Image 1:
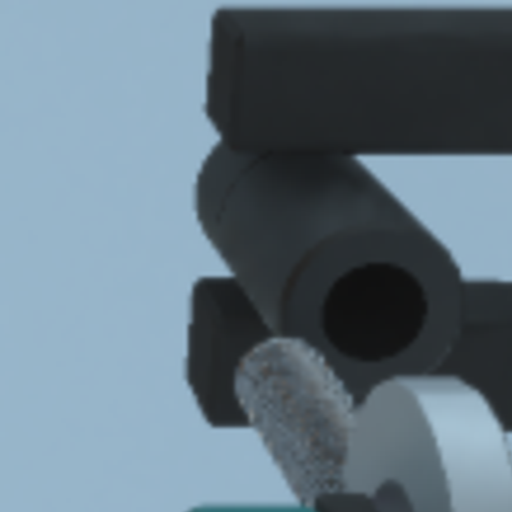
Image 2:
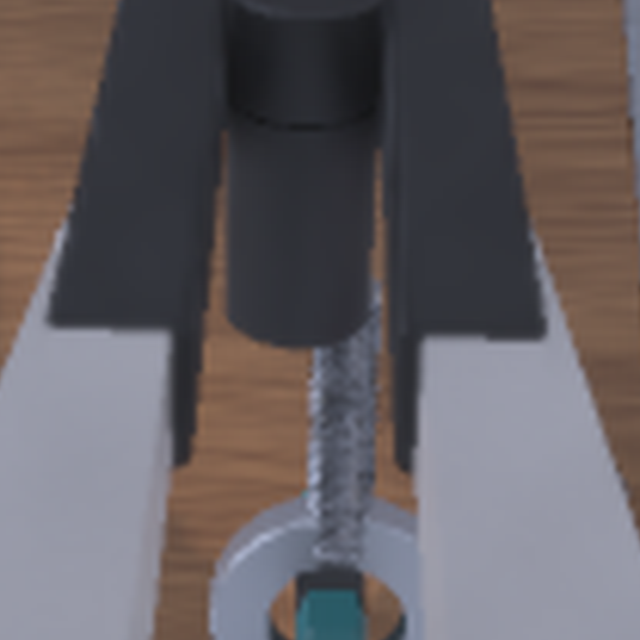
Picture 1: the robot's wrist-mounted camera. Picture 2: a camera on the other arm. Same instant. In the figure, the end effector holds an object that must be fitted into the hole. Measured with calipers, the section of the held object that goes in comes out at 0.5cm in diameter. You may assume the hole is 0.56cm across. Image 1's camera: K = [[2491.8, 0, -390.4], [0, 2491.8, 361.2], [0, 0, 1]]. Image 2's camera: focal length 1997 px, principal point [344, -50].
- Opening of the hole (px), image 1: [374, 312]
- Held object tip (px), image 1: [280, 378]
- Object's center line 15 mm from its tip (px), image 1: [350, 485]
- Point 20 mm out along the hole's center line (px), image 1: [487, 450]
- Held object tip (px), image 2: [348, 285]
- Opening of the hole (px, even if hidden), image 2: [297, 312]
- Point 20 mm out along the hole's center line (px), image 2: [290, 556]
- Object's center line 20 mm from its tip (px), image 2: [339, 522]
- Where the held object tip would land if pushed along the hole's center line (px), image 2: [348, 276]
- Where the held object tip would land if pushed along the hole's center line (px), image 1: [277, 374]
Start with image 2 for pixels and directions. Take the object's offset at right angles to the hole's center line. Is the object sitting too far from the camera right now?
Yes
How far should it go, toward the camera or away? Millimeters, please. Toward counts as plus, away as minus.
+4.9 mm
